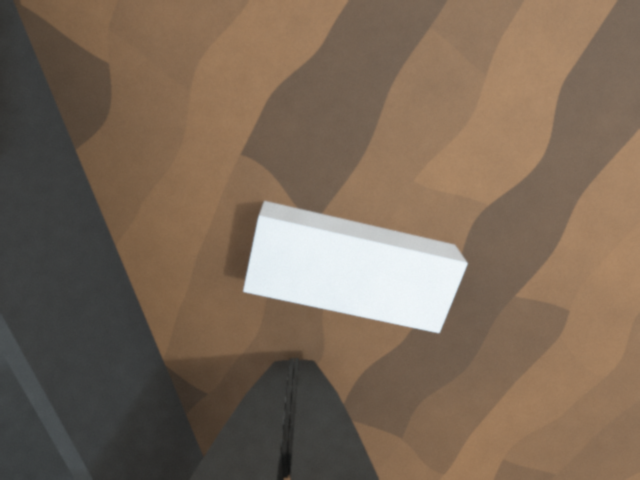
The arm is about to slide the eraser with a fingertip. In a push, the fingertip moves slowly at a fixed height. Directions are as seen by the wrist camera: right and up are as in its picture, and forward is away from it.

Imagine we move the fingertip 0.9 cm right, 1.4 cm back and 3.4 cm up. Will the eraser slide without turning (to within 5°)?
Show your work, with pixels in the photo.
The push goes from (295, 368) to (322, 265).
In the photo, it goes mostly up.
The center of mass is at (352, 267).
The push's line passes left of the center of mass.
Pushing up, left of the center of mass, turns it clockwise.
Answer: No.

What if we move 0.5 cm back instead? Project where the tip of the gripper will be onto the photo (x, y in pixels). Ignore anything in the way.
(294, 373)

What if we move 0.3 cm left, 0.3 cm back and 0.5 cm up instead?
(285, 355)

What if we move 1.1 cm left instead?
(261, 368)
